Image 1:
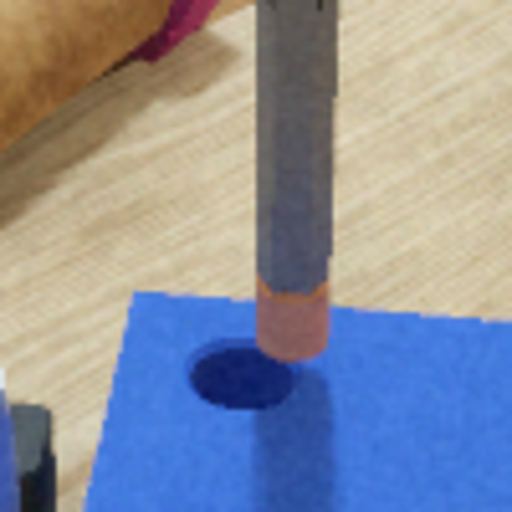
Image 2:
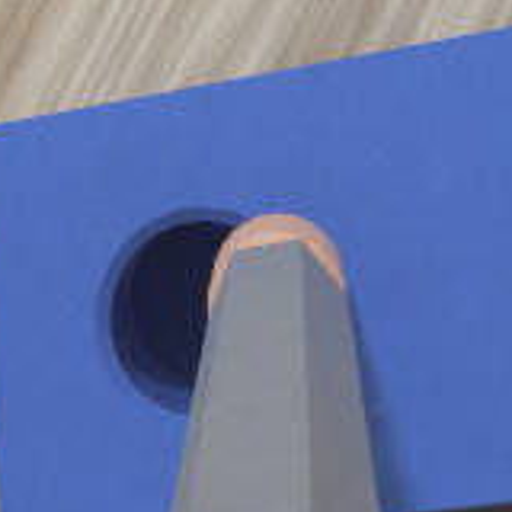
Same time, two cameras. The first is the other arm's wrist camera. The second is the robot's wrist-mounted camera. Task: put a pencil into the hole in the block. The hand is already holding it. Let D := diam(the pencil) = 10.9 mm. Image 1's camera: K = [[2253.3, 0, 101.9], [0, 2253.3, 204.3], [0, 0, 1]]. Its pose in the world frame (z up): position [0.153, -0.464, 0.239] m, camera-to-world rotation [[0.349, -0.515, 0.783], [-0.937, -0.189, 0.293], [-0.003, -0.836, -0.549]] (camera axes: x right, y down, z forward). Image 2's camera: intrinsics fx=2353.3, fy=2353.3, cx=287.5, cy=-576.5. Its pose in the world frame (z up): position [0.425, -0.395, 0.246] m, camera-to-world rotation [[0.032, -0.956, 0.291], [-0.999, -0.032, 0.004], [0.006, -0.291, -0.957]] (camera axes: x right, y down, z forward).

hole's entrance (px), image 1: [242, 372]
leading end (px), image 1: [291, 342]
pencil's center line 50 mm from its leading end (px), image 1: [297, 63]
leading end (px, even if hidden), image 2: [278, 280]
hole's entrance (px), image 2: [201, 318]
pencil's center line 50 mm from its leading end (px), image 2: [274, 405]
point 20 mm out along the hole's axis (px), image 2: [194, 337]
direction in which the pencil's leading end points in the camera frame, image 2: [0.00, 0.20, 0.98]
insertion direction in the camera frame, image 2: [-0.01, 0.29, 0.96]
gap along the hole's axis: 4.8 mm
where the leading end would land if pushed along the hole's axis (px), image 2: [278, 277]
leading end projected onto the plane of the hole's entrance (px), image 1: [290, 368]
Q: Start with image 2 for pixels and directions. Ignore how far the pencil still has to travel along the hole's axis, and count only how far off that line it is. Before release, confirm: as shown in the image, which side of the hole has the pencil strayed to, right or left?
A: Right
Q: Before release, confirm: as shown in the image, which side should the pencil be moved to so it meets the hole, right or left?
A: Left
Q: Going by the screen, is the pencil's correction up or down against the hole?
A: The correction is down on the screen.
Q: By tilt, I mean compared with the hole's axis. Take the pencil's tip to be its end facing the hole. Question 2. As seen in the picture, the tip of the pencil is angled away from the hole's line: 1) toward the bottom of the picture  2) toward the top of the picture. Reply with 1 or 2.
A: 2
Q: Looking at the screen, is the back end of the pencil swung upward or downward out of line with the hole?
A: downward
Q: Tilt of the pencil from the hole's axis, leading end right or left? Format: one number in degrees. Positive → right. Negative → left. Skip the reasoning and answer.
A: +0.3
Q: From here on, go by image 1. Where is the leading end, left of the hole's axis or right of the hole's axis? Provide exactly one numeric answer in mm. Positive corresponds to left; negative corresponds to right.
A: -7.0
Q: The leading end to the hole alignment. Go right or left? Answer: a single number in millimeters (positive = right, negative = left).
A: -7.0
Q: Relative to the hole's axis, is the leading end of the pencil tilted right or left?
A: right
